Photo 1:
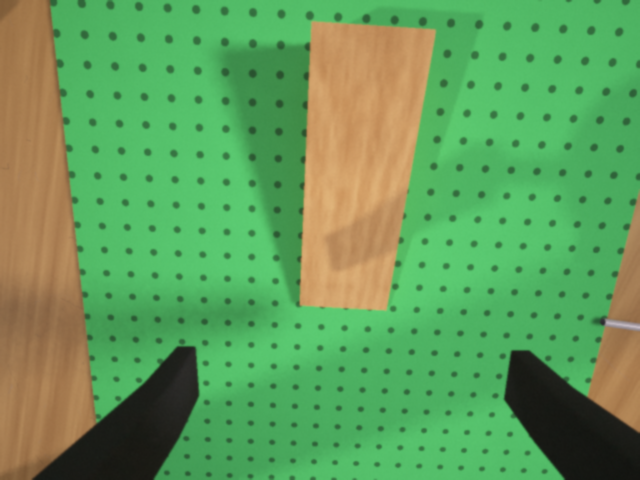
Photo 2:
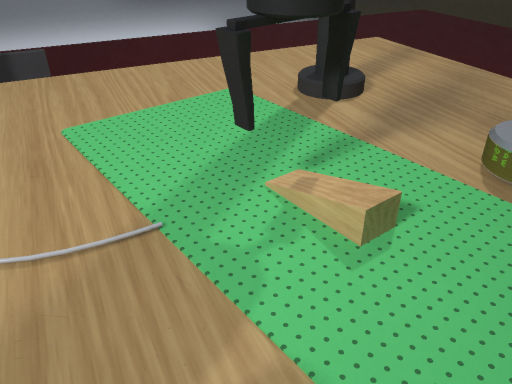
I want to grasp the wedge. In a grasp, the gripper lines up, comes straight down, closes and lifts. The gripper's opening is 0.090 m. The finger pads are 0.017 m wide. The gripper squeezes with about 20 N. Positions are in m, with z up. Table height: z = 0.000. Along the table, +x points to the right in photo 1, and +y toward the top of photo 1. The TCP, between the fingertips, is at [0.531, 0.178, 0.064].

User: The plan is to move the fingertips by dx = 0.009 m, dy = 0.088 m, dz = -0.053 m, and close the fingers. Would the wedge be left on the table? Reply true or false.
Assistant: false

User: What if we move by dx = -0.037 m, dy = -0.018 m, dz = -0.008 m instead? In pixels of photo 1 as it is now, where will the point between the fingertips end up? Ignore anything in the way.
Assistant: [233, 409]
